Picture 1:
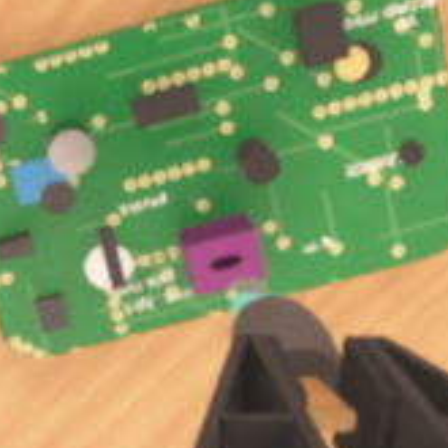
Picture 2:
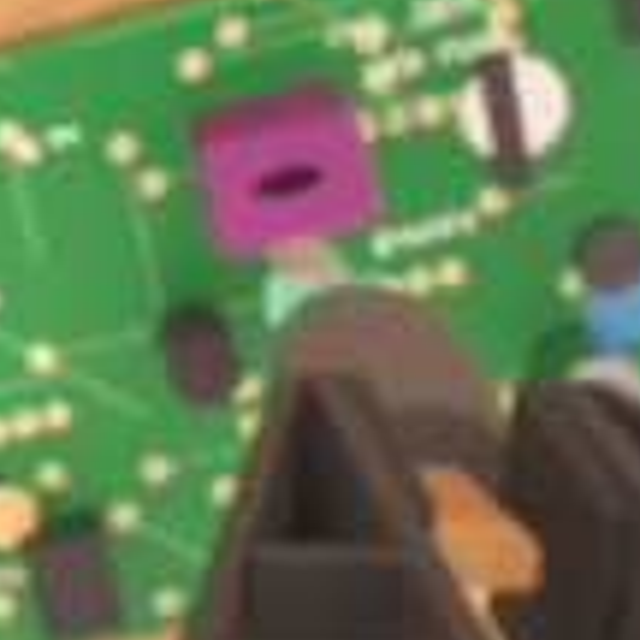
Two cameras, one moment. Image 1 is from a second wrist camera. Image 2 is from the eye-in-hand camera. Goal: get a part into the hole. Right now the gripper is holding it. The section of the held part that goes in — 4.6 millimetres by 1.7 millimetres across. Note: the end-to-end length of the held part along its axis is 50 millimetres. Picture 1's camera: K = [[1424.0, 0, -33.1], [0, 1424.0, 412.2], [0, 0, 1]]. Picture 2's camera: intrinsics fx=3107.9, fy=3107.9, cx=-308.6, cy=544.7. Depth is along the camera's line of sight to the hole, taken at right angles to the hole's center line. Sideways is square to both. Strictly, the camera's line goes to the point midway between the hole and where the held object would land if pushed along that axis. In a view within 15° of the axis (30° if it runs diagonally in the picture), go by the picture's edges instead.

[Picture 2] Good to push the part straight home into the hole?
Not yet. Roll the part 17° counterclockwise, as seen from its back end. Move the part 1 mm right. Then slide it straight in.

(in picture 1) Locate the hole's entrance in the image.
(226, 263)

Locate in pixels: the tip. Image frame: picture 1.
(247, 283)

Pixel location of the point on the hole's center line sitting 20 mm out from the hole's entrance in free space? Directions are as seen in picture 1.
(247, 305)

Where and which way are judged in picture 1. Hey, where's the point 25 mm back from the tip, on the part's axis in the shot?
(278, 342)

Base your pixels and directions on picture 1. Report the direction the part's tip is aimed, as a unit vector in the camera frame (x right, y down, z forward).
[0.03, -0.37, 0.93]

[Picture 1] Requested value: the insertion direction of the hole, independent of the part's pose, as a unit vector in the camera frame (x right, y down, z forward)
[0.02, -0.38, 0.92]

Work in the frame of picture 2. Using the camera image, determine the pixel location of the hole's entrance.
(288, 183)

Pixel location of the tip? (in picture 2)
(300, 251)

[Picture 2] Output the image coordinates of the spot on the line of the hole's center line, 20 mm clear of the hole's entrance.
(338, 273)

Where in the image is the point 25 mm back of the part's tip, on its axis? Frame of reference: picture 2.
(371, 386)

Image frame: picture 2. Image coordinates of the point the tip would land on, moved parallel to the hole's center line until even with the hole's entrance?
(271, 195)

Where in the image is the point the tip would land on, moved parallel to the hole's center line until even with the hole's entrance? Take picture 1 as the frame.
(234, 257)
